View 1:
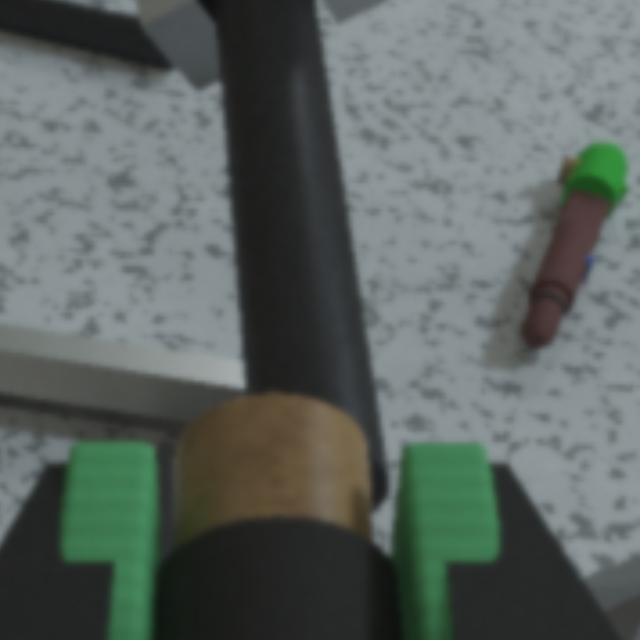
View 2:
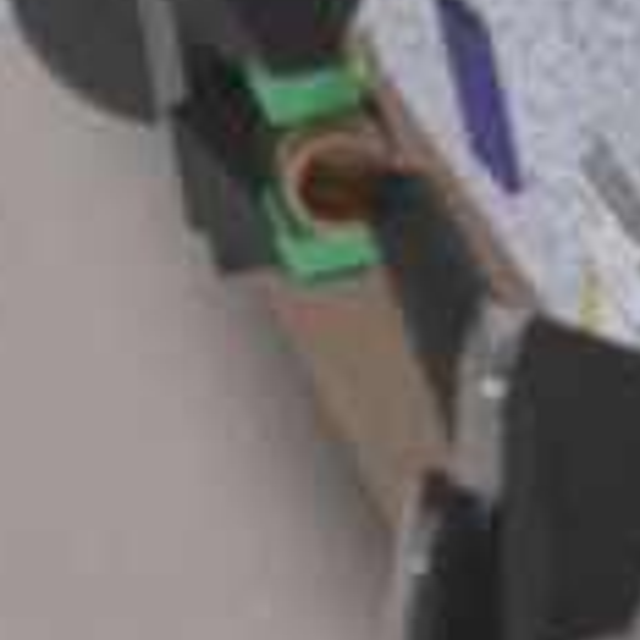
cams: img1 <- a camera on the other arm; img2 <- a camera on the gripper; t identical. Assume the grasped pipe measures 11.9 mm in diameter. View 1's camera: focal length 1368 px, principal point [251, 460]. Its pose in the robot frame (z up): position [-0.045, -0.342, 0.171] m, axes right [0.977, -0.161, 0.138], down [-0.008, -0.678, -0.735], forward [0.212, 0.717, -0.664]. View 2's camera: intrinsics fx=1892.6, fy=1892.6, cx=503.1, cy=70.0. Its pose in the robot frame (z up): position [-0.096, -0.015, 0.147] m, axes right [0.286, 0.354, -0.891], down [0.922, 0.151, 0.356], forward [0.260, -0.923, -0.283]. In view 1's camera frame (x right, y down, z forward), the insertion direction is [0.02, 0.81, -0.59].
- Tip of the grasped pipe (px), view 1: [321, 492]
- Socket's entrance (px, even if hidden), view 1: [270, 450]
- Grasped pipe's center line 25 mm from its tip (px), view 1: [297, 282]
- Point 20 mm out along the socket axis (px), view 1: [263, 269]
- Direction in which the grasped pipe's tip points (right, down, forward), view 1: [0.06, 0.80, -0.60]
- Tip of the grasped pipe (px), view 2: [404, 207]
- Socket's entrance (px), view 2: [341, 184]
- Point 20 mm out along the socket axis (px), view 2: [359, 242]
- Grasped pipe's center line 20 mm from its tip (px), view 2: [428, 261]
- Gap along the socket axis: 1 mm
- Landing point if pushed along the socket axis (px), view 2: [402, 204]
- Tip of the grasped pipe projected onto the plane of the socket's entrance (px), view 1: [322, 505]

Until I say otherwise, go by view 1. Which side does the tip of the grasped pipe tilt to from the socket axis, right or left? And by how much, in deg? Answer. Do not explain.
2 deg right

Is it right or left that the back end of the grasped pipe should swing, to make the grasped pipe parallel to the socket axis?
Right

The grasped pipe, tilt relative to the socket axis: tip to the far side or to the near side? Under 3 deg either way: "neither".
neither

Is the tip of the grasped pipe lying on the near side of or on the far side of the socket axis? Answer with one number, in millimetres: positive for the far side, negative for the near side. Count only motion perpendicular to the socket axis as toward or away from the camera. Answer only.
8

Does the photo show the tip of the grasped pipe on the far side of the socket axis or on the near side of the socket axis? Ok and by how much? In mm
8 mm to the far side
